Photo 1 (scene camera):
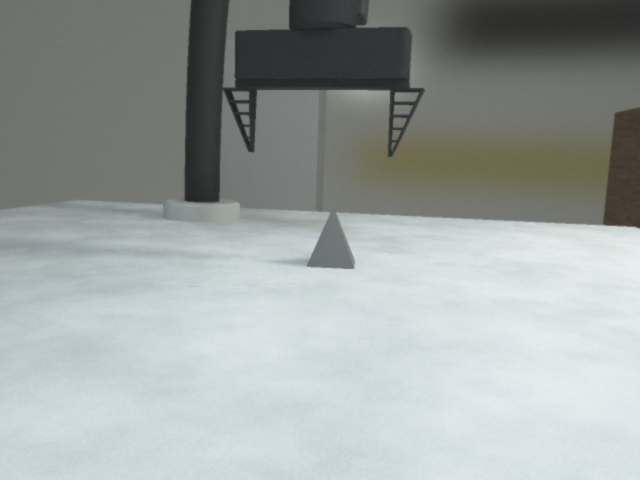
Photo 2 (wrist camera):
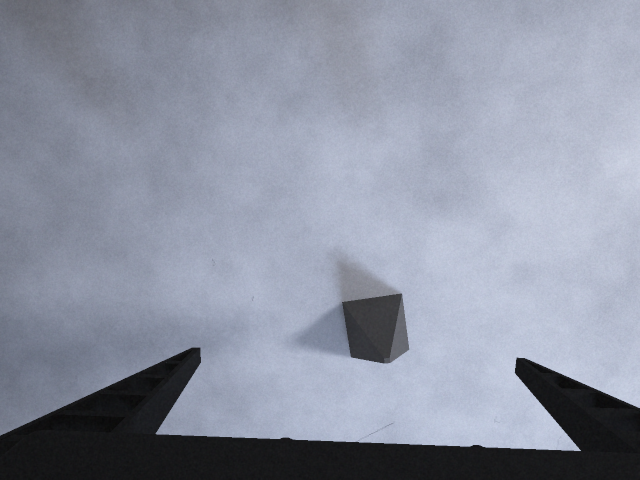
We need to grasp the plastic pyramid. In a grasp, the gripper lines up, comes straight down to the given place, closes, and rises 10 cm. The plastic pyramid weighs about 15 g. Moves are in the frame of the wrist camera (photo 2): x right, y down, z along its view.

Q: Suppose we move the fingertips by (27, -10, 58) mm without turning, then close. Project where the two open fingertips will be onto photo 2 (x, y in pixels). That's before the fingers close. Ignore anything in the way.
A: (292, 298) and (502, 304)

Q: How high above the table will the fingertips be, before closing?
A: 20 mm

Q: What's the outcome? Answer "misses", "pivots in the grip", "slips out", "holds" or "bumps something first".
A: misses

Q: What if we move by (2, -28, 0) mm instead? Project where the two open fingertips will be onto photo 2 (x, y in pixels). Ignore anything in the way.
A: (206, 273) and (522, 281)

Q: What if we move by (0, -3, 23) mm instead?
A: (219, 329) and (482, 337)

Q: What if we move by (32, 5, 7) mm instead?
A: (294, 360) and (593, 370)

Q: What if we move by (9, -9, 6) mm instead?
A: (231, 325) and (531, 334)

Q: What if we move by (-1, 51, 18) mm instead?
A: (213, 467) and (485, 478)

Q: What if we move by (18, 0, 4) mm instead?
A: (256, 350) and (561, 360)

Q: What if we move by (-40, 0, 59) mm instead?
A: (163, 316) and (370, 322)

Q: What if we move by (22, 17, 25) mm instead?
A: (274, 376) and (535, 385)
